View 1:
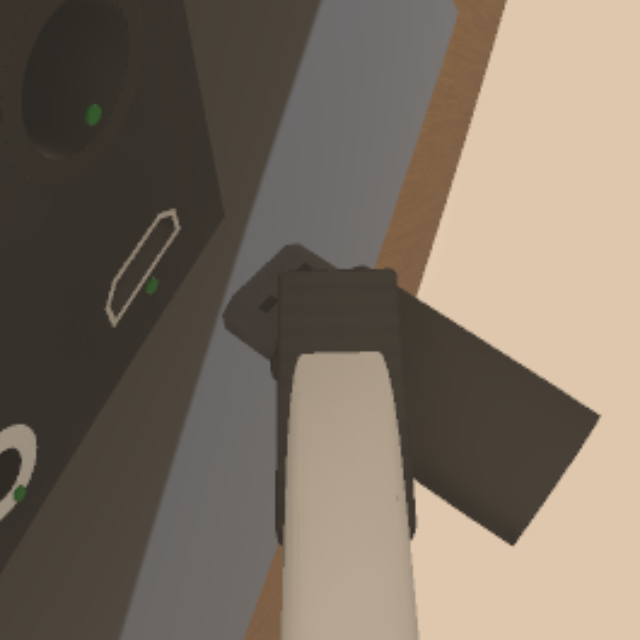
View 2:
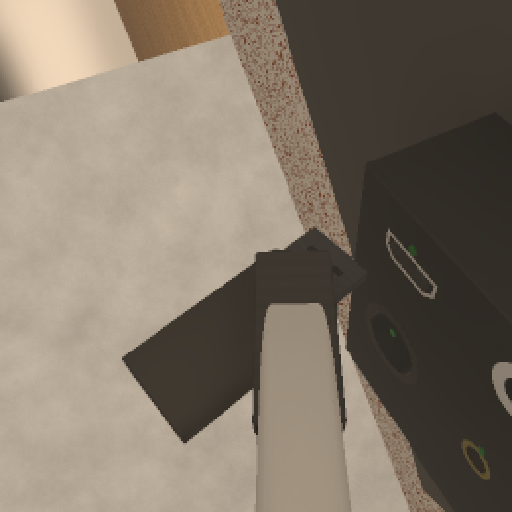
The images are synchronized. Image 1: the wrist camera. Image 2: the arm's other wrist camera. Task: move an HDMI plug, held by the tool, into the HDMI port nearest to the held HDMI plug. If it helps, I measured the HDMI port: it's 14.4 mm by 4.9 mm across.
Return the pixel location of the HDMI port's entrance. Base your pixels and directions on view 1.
[142, 261]

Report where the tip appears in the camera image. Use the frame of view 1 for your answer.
[260, 279]

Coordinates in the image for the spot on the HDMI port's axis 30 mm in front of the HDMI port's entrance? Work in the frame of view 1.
[374, 353]

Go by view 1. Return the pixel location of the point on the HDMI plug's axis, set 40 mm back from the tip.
[539, 467]

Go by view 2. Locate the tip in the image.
[340, 255]

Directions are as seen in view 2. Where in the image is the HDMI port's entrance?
[409, 266]

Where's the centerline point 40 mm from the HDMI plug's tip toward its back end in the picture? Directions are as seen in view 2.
[165, 389]

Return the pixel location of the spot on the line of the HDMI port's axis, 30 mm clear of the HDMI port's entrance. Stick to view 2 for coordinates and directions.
[273, 329]

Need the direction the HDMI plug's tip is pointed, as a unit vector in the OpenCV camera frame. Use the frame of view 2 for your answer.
[0.75, -0.53, 0.39]

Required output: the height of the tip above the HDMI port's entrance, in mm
12.4 mm

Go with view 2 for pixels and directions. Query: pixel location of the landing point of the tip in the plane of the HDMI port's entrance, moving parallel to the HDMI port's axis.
[394, 231]

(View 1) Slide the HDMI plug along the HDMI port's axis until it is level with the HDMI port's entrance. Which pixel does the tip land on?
[173, 246]

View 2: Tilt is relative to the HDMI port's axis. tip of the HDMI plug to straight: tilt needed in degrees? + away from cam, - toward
-7°

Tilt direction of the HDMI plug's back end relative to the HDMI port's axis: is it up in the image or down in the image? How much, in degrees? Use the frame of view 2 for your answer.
Down, 13°

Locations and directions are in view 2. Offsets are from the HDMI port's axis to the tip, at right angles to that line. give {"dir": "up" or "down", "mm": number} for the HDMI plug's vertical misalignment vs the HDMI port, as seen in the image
{"dir": "up", "mm": 7.5}

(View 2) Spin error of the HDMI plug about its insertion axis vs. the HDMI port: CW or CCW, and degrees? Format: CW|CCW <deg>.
CW 3

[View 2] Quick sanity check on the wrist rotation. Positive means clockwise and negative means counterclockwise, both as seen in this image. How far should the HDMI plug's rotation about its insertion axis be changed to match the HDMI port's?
-3°
